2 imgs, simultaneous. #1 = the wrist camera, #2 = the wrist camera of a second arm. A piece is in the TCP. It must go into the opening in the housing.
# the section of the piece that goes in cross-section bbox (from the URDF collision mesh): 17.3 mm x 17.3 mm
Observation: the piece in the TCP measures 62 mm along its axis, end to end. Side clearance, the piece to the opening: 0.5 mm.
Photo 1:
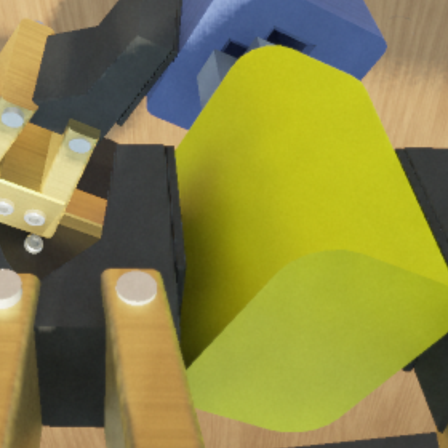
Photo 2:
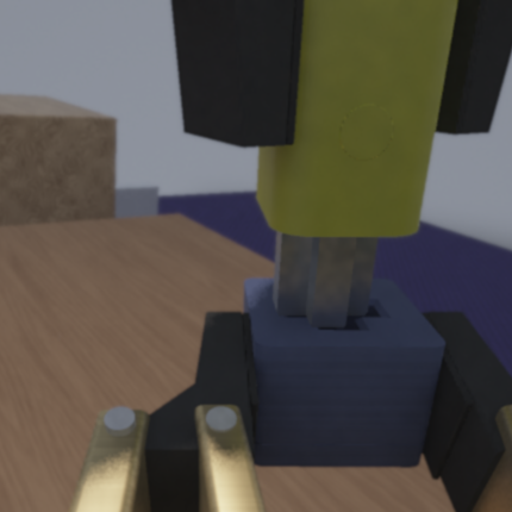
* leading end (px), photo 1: [245, 78]
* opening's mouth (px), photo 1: [262, 78]
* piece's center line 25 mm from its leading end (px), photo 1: [265, 163]
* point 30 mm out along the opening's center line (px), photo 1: [291, 184]
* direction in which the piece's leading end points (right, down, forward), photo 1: [0.02, -0.66, 0.75]
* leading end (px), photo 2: [318, 309]
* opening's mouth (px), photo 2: [332, 307]
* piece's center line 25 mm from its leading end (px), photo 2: [331, 179]
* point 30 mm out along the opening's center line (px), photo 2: [350, 149]
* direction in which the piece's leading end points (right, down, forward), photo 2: [0.00, 0.91, 0.42]
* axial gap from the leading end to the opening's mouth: 0 mm
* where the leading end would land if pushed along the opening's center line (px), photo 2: [318, 310]
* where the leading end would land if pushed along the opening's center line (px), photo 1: [245, 77]
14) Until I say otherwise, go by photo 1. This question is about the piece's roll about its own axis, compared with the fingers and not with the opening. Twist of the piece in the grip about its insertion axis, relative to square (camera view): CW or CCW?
CW
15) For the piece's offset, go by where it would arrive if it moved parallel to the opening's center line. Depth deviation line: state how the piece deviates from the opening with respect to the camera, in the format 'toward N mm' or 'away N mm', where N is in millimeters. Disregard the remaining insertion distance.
toward 1 mm
